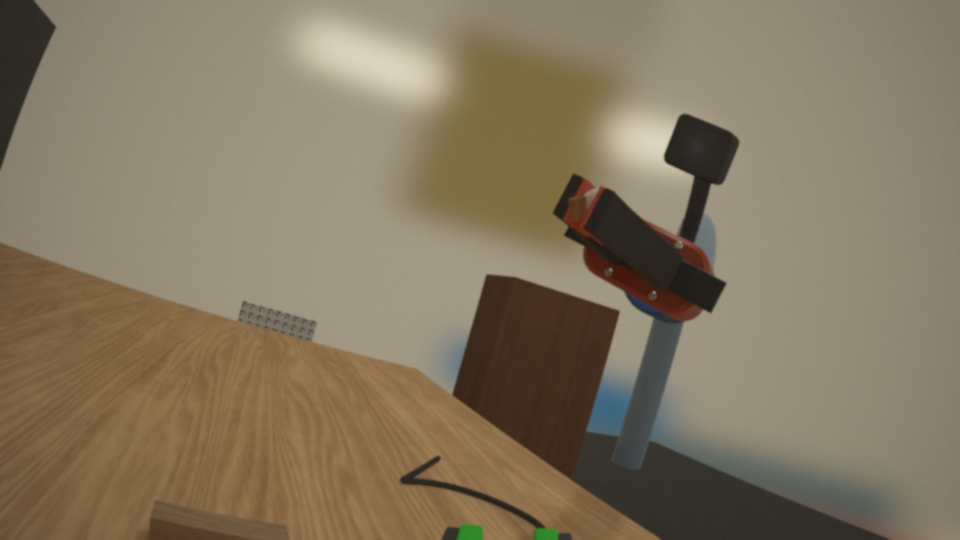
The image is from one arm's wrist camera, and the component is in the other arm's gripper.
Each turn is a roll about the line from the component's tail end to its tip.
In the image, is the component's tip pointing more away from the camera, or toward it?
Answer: Toward

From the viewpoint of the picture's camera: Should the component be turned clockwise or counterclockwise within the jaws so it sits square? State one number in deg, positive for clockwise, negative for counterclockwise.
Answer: 17.7
